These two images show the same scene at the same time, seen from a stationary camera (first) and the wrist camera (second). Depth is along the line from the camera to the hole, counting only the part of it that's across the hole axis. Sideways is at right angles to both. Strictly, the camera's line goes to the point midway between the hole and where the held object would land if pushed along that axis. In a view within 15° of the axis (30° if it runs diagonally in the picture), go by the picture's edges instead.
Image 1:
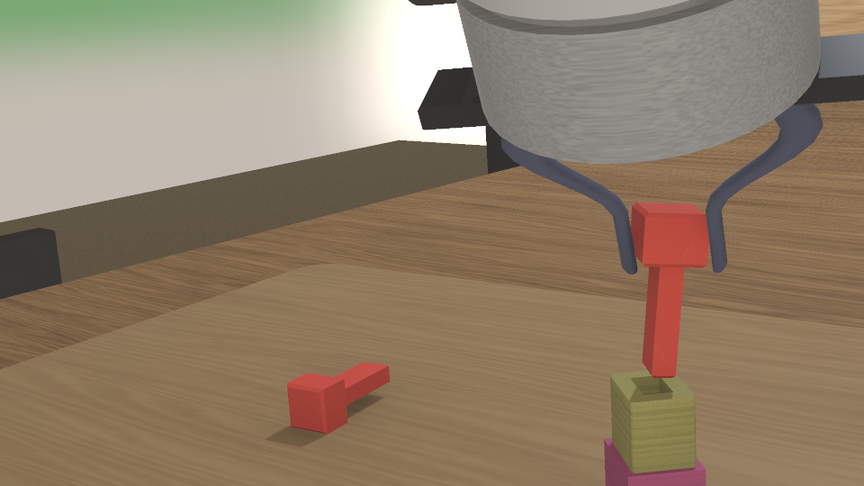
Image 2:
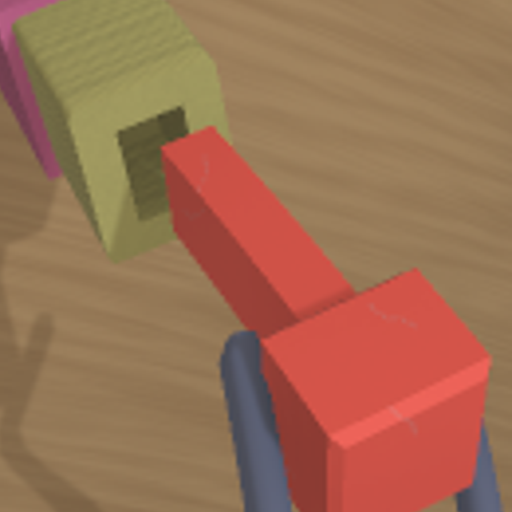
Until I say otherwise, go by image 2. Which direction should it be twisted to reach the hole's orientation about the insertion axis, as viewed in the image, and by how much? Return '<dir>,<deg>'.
counterclockwise,4

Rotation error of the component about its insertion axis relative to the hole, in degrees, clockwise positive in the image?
+4

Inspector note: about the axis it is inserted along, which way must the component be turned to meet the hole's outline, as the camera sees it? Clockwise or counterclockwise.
counterclockwise

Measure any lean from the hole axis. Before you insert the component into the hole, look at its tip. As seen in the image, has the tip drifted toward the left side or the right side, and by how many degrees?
The left side, 6 degrees

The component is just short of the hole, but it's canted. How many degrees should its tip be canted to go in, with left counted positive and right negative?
-6°

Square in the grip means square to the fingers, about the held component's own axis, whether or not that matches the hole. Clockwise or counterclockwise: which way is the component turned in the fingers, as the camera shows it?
counterclockwise

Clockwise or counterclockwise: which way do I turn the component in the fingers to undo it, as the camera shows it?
clockwise

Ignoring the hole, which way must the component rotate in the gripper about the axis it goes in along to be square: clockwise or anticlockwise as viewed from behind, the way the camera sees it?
clockwise

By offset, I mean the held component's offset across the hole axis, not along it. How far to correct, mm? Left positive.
2 mm

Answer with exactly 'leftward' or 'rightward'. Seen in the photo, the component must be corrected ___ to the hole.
leftward

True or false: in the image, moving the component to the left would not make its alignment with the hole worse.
True
